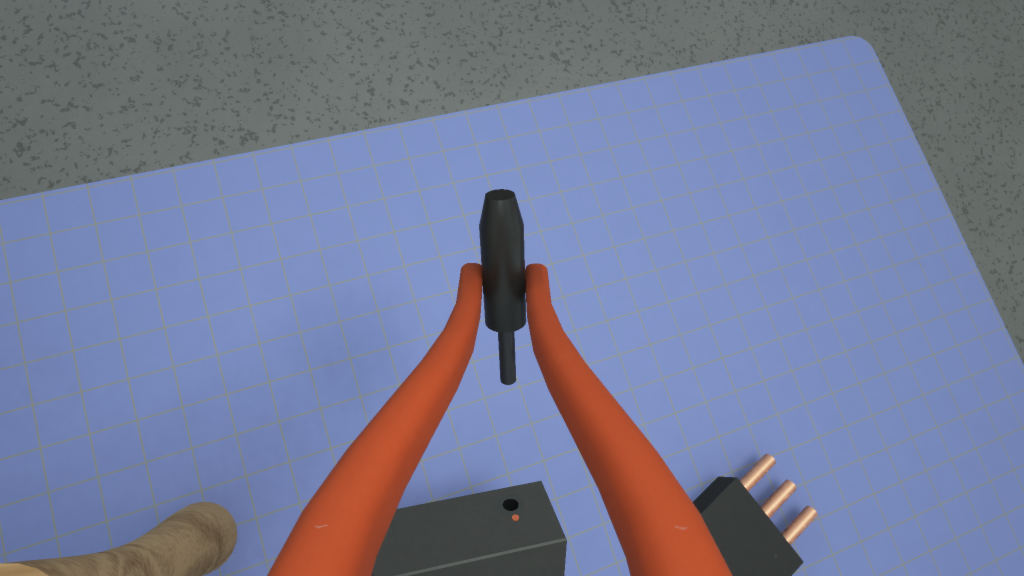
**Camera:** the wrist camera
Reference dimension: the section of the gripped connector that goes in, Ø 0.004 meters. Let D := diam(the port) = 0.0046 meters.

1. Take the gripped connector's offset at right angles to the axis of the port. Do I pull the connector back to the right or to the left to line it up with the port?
right
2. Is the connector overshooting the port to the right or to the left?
left
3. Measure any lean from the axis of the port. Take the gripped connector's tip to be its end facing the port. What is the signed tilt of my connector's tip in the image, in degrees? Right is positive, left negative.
3°
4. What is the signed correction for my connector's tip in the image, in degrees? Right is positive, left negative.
-3°
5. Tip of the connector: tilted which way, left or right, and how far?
3° to the right
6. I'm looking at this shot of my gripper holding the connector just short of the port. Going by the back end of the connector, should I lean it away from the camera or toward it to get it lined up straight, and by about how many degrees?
Away from the camera, 2°
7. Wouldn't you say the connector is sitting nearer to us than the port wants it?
Yes
